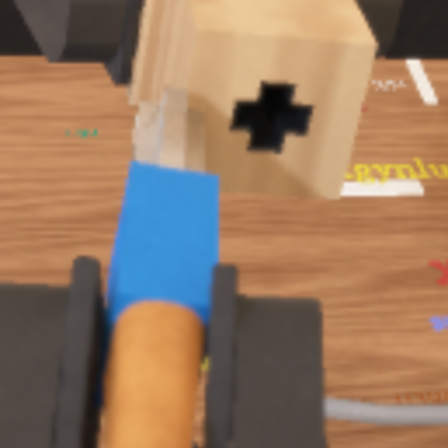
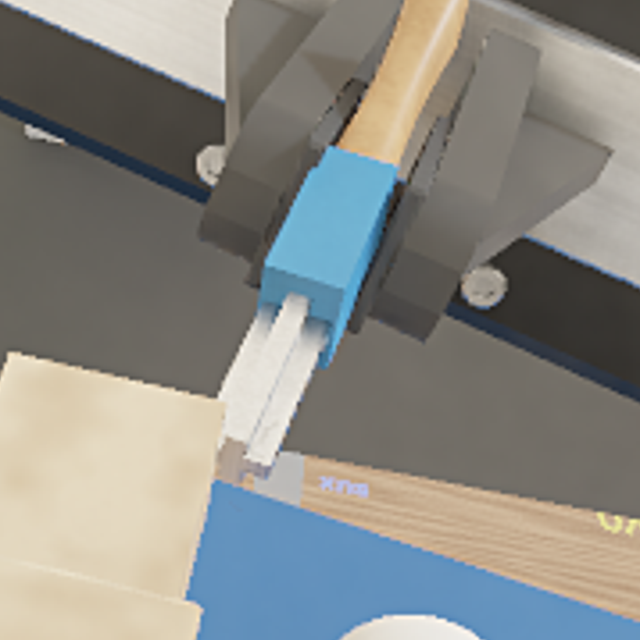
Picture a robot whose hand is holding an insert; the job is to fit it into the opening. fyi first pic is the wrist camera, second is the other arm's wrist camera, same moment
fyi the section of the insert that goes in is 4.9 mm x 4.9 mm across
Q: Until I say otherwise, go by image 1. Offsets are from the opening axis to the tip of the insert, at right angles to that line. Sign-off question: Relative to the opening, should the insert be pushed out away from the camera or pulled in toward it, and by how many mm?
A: Out away from the camera, 2.9 mm
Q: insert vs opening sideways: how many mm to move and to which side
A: 7.0 mm, right
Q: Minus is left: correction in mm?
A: 7.0 mm
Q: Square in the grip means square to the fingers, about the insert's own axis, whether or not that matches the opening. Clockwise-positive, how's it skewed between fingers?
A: +8.8°
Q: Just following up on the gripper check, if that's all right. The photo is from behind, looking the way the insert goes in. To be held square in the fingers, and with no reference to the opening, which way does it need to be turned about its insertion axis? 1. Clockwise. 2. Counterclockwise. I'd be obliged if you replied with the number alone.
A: 2
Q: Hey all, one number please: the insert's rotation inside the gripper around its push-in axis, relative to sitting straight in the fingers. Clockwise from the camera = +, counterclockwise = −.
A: 8.8°
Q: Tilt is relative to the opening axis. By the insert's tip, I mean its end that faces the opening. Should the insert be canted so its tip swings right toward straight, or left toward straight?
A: Left
